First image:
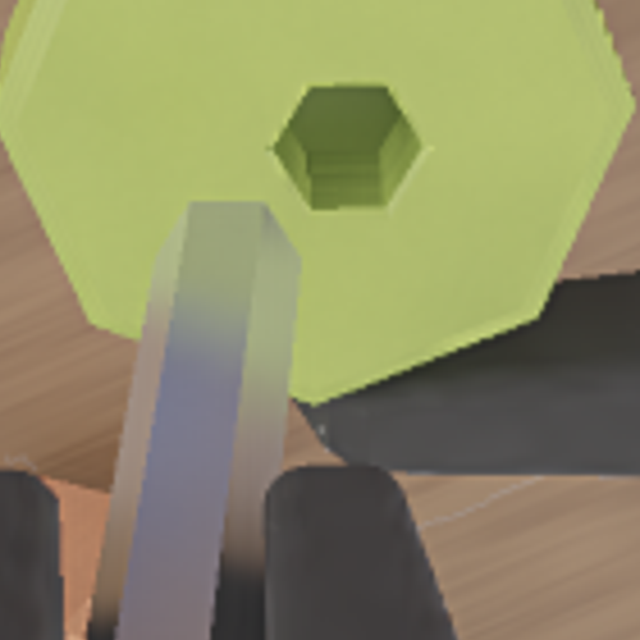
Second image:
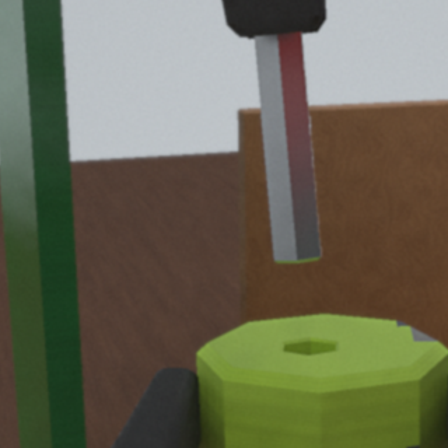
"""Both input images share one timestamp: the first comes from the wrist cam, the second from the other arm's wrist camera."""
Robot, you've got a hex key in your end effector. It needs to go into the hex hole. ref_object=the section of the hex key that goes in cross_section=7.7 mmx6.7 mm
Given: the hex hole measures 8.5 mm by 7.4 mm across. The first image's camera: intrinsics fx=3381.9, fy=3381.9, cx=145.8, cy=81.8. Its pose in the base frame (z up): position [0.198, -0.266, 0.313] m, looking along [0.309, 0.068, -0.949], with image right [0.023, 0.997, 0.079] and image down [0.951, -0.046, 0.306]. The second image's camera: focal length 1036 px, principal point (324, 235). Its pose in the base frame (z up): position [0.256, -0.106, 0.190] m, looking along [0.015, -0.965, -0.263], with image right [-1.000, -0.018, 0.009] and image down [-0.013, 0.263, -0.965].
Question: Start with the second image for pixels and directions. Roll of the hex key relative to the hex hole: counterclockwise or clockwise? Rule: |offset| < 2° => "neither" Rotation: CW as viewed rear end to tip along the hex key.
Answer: neither

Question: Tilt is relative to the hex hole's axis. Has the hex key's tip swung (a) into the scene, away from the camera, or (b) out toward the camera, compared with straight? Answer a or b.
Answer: b

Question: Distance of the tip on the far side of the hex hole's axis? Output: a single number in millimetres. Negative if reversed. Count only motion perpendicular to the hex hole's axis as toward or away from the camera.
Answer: 6.8

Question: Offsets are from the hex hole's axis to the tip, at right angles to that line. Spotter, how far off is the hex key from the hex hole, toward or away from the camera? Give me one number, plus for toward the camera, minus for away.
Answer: -6.8 mm

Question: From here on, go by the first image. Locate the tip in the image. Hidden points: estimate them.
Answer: (229, 253)

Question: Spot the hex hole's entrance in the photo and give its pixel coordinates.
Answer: (347, 150)

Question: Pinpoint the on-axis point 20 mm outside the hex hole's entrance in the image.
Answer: (363, 288)

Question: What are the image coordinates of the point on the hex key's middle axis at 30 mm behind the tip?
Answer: (186, 552)

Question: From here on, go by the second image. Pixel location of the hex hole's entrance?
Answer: (309, 346)

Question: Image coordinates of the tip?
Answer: (298, 260)

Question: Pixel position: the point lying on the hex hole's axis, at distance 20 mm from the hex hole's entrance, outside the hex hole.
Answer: (307, 205)

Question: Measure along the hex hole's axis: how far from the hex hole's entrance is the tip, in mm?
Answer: 11.0 mm

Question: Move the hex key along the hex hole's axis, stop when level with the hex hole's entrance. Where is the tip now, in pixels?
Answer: (299, 333)

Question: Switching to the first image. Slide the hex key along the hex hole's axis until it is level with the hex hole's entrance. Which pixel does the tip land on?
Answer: (227, 180)
